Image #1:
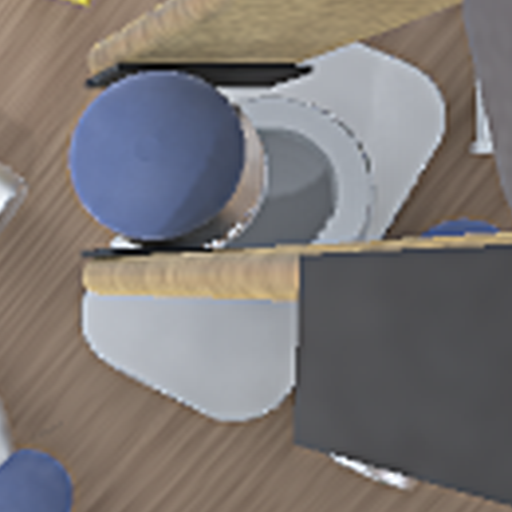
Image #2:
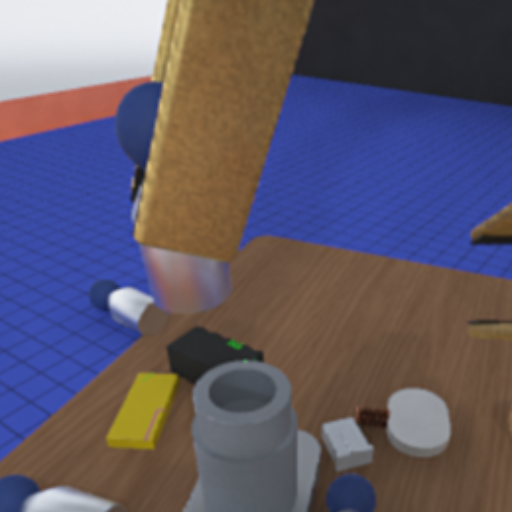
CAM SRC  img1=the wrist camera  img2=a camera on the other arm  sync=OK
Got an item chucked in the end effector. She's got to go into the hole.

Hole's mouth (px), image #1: [265, 193]
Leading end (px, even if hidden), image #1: [186, 179]
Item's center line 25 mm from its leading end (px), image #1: [170, 166]
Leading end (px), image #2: [193, 293]
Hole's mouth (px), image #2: [242, 389]
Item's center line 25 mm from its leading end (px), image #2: [175, 205]
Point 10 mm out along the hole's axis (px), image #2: [240, 365]
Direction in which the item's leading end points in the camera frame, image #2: [0.03, 0.79, 0.62]
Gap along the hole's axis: 37.4 mm
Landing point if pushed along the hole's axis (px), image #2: [206, 396]
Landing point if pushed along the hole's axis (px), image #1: [191, 195]

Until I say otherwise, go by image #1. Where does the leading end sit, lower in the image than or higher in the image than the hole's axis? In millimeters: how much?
0.0 mm

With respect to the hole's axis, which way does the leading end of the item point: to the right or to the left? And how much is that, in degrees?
Right, 3°

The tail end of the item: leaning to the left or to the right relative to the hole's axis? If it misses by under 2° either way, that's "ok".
Left

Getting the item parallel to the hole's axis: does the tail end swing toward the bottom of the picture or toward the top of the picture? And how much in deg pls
0°
